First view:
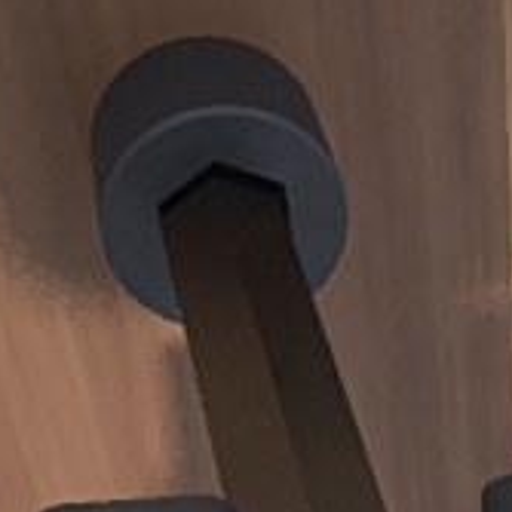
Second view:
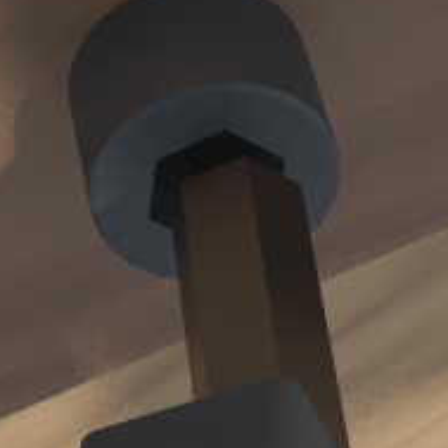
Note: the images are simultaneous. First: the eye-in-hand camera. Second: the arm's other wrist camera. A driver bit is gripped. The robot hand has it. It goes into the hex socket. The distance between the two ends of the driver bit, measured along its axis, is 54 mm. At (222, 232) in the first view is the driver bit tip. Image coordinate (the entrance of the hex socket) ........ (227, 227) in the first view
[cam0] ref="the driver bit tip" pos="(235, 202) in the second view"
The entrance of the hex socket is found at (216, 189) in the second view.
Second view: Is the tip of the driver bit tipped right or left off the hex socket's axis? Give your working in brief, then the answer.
Tip at (235, 202)
10 mm back along its center line: (253, 316)
If it were straight, that would be at (264, 309)
The difference has a component of 12.6 px left
At about 16.74 px/mm, that's 12.6 / 16.74 = 0.8 mm
Its back end leans asin(0.8 / 10) = 5° that way, so its tip points right
So: Right

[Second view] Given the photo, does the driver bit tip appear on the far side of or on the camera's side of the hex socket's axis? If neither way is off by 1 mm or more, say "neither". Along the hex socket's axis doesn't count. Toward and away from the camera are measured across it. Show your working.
The second view: tip at (235, 202), hex socket at (216, 189)
The first view: tip at (222, 232), hex socket at (227, 227)
Let g be the gap along the axis, d the offset away from the second view's camera, and s the offset to the right in the second view
s ≈ 0.9 mm
In the second view it looks 1.1 mm out along the axis: 0.65 g + 0.76 d = 1.1
In the first view it looks -0.4 mm across the axis (right is positive): 0.97 d + 0.26 s = -0.4
Solving: g = 2.5 mm, d = -0.7 mm
So: neither

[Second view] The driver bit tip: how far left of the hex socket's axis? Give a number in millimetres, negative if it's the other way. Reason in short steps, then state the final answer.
Tip at (235, 202), hex socket at (216, 189)
Gap along the axis ≈ 2.4 mm
Pushed straight in, it lands at (228, 178)
Its miss has a component of 14.5 px right
Scale that way ≈ 15.69 px/mm
Offset = 14.5 / 15.69 = 0.9 mm
So: -0.9
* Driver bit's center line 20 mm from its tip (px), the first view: (281, 435)
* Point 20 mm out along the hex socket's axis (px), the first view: (271, 402)
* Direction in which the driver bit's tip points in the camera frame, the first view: [-0.27, -0.71, 0.65]
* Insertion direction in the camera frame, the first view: [-0.24, -0.65, 0.72]
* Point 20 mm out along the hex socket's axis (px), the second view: (274, 408)
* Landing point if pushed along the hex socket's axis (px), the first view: (218, 214)
